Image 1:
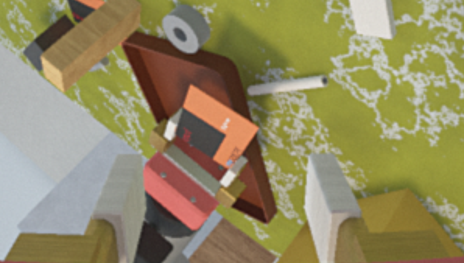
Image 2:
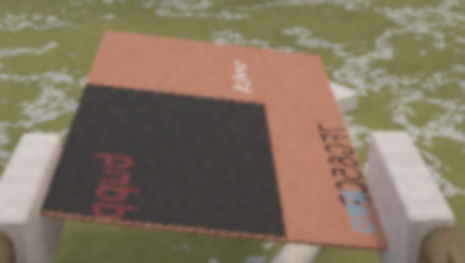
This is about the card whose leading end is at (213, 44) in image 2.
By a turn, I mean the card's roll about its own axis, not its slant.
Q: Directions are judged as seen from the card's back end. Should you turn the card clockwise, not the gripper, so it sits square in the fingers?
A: no

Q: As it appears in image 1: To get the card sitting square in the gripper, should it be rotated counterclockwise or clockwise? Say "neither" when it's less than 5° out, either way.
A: clockwise

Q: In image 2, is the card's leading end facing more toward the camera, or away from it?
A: away
